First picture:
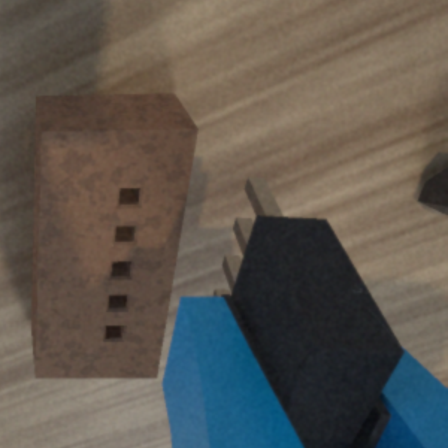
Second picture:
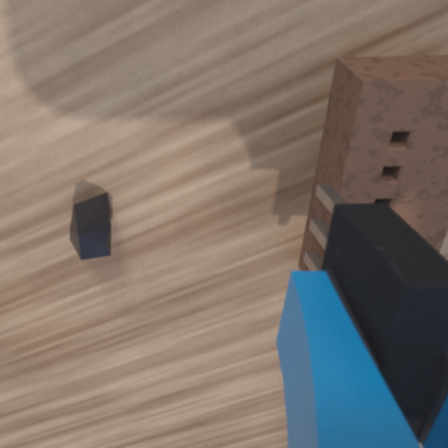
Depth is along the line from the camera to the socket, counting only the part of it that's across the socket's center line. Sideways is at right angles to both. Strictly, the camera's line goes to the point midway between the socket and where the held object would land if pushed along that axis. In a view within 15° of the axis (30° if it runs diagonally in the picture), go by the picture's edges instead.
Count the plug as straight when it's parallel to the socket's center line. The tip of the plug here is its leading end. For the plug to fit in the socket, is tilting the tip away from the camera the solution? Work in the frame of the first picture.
Yes
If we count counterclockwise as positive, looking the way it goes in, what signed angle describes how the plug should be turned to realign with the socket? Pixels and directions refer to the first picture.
2°
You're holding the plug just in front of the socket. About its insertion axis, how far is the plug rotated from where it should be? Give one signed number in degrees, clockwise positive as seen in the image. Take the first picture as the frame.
+2°
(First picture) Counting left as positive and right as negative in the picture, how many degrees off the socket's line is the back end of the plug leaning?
6°
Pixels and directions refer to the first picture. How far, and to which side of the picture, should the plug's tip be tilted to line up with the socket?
6° to the left
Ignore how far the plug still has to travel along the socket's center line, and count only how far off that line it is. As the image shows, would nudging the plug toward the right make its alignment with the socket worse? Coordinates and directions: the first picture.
Yes
